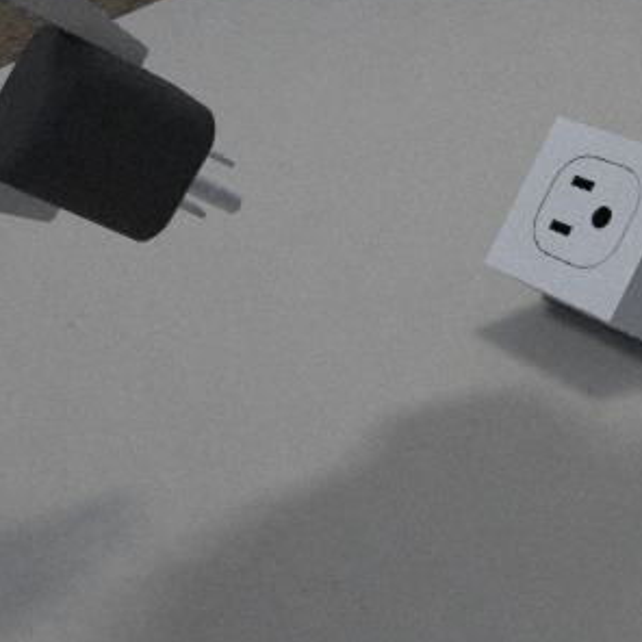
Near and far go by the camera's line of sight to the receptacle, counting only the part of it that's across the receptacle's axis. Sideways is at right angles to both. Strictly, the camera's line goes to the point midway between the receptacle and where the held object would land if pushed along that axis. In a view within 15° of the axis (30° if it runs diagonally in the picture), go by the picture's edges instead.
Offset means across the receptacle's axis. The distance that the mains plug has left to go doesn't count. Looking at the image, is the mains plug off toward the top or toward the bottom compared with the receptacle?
It's off toward the bottom of the image.
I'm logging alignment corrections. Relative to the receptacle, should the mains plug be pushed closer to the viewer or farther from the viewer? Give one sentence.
It should be pushed closer to the viewer.
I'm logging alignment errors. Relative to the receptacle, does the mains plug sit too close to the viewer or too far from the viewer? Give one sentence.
It sits too far from the viewer.
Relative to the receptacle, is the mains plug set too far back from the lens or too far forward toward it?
Too far back from the lens, 11.2 mm.
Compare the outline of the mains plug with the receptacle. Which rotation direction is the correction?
Counterclockwise
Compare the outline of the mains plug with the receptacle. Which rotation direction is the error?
Clockwise
